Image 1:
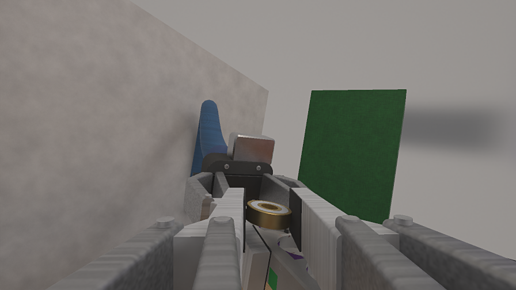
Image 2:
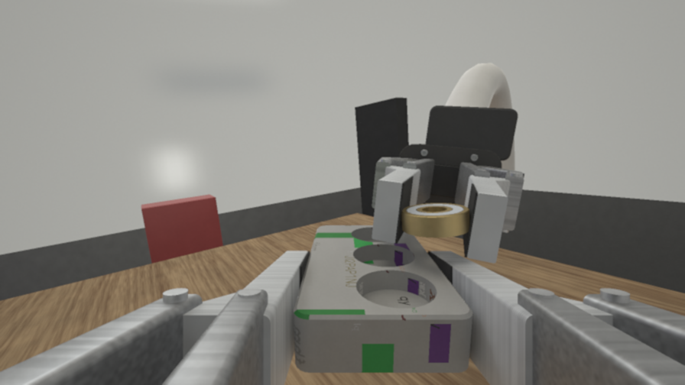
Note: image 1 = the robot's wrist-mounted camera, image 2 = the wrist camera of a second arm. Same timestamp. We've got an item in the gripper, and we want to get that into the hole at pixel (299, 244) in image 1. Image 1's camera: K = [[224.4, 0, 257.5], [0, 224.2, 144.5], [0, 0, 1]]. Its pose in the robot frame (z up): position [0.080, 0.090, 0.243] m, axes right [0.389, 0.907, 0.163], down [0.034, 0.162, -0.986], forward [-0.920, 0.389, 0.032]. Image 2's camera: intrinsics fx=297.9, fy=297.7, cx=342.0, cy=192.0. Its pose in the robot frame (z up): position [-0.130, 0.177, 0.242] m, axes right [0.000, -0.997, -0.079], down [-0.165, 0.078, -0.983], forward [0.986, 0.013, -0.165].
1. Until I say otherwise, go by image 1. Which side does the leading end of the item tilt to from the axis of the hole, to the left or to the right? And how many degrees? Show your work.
Leading end at (267, 220)
10 mm back along its center line: (270, 201)
If it were straight, that would be at (268, 201)
The difference has a component of 1.7 px to the right
At about 1.94 px/mm, that's 1.7 / 1.94 = 0.9 mm
Its rear end leans asin(0.9 / 10) = 5° that way, so its leading end points to the left
Answer: Left, 5 degrees
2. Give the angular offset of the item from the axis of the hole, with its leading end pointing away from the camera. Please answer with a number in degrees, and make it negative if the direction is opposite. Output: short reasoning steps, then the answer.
Leading end at (267, 220)
10 mm back along its center line: (270, 201)
If it were straight, that would be at (268, 201)
The difference has a component of 0.1 px further from the camera
At about 0.49 px/mm, that's 0.1 / 0.49 = 0.2 mm
Its rear end leans asin(0.2 / 10) = 1° that way, so its leading end points nearer to the camera
Answer: -1
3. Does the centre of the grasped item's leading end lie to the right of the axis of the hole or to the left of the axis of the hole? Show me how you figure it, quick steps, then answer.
Leading end at (267, 220), hole at (299, 244)
Gap along the axis ≈ 12.1 mm
Pushed straight in, it lands at (265, 243)
Its miss has a component of 34.8 px to the left
Scale that way ≈ 1.94 px/mm
Offset = 34.8 / 1.94 = 17.9 mm
Answer: Left
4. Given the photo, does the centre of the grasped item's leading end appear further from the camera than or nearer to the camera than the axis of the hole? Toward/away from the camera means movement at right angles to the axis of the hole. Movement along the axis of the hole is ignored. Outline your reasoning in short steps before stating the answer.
Image 1: leading end at (267, 220), hole at (299, 244)
Image 2: leading end at (435, 228), hole at (383, 254)
Let g be the gap along the axis, d the offset away from image 1's camera, and s the offset to the right in image 1
s ≈ -17.9 mm
In image 1 it looks 8.6 mm out along the axis: 0.92 g + 0.38 d + 0.03 s = 8.6
In image 2 it looks 10.5 mm out along the axis: 0.93 g - 0.33 d + 0.14 s = 10.5
Solving: g = 12.1 mm, d = -5.3 mm
Answer: Nearer
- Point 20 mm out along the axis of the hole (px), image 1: (303, 207)
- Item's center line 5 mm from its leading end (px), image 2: (434, 215)
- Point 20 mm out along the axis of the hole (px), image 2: (384, 204)
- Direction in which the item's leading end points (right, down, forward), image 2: [0.08, 0.99, 0.14]
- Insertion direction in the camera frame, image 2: [0.00, 0.99, 0.17]
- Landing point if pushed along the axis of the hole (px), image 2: (433, 259)
